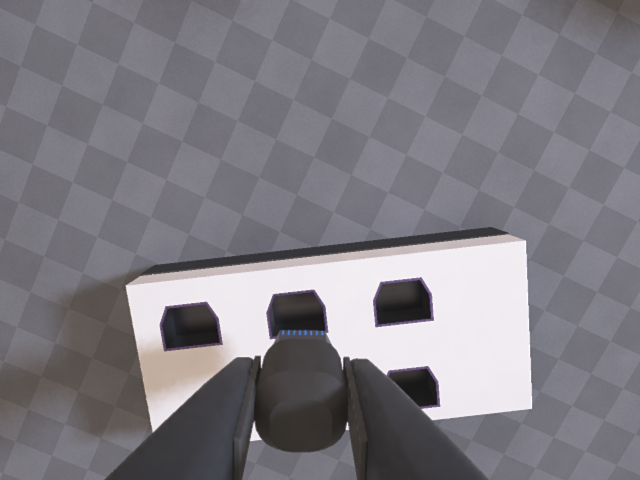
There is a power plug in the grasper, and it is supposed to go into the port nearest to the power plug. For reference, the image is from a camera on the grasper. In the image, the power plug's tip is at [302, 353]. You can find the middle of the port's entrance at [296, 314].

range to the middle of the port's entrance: 16.8 cm
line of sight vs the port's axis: 18 degrees
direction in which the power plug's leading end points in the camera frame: [-0.03, -0.16, 0.99]
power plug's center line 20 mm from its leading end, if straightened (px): [301, 384]
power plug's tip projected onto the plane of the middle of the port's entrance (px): [303, 322]
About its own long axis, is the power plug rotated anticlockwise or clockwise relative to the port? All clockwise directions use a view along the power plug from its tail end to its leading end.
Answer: clockwise
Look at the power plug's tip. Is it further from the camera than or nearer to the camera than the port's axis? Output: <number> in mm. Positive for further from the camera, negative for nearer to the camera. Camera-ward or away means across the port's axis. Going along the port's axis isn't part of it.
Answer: +3
